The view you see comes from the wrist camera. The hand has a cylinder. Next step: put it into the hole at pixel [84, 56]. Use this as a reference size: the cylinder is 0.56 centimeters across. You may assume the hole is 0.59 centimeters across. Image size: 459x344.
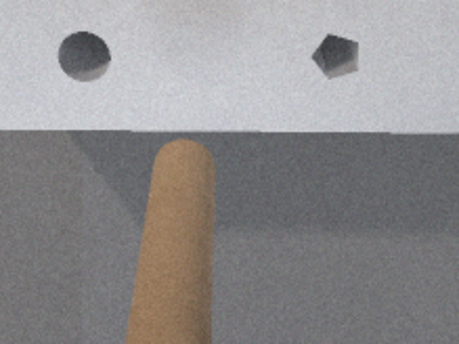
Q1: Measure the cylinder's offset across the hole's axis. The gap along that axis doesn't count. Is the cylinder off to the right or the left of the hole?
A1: It's off to the right.
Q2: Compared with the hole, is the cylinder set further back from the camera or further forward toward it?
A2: Further back
